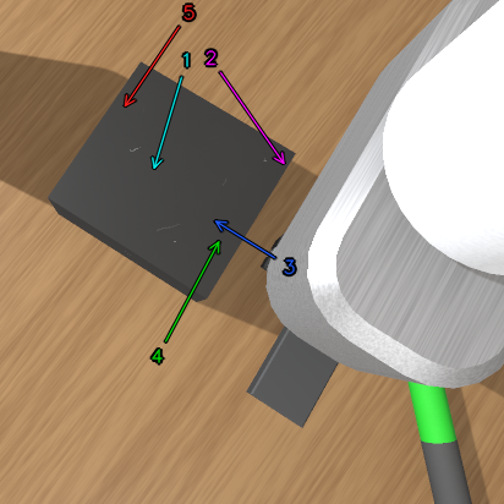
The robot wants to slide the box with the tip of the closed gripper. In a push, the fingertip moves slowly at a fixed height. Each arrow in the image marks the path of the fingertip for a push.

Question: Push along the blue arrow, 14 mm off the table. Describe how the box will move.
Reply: It slides along with almost no turn.
